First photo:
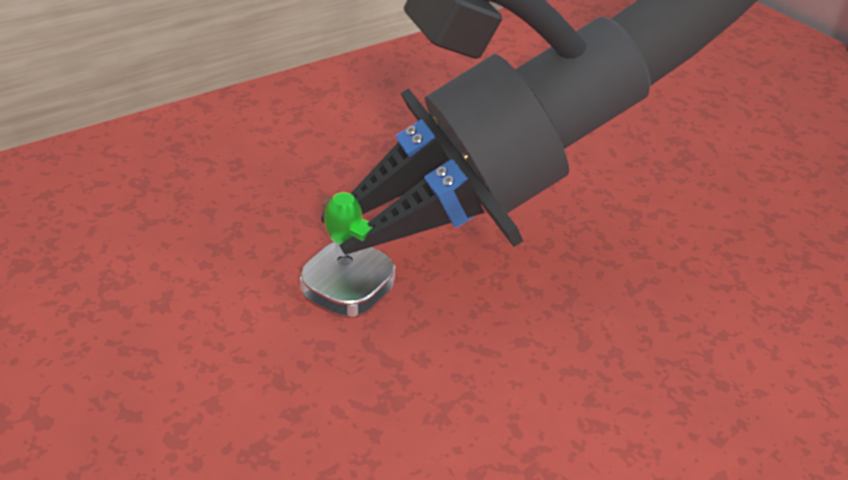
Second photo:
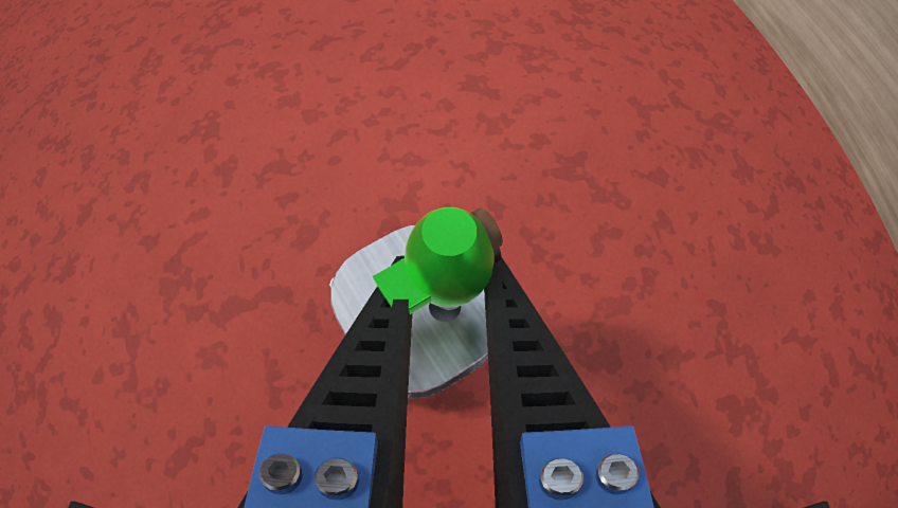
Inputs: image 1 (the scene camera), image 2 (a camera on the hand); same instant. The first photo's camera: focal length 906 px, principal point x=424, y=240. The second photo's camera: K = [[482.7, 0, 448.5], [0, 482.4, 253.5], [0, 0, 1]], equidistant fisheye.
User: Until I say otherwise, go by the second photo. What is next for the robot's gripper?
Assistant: Move the gripped piece 1.0 mm to the left and 1.0 mm nearer to the camera. Then slide it straight in.
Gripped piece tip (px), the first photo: x=342, y=251
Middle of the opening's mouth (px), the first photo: x=344, y=259
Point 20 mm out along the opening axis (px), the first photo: x=345, y=231
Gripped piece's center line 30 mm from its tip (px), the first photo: x=343, y=207
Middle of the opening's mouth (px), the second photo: x=444, y=306
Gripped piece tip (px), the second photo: x=449, y=296
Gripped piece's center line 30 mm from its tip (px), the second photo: x=449, y=244
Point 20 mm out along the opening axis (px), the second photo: x=446, y=277
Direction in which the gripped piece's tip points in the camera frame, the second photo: [0.00, 0.44, 0.90]
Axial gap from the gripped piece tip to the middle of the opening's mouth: 5.3 mm
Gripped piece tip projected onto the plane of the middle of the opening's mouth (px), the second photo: x=448, y=303
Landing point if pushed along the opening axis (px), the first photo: x=342, y=259
